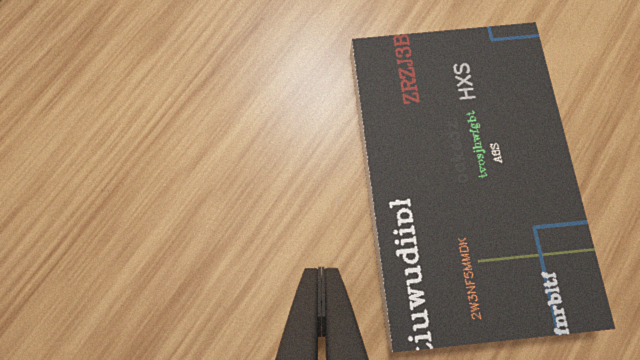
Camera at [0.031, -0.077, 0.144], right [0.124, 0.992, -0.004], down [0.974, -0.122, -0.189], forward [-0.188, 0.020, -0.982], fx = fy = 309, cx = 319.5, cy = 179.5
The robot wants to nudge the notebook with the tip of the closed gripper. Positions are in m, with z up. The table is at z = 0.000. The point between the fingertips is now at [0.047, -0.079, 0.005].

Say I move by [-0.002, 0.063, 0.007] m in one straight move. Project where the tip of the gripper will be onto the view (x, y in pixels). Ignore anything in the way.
[469, 253]

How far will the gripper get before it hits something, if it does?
About 0.018 m

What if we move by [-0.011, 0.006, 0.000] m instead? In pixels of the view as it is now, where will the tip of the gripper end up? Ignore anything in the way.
[332, 249]

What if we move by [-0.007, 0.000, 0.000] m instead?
[319, 260]

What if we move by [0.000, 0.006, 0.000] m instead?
[333, 275]

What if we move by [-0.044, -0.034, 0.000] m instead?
[235, 186]
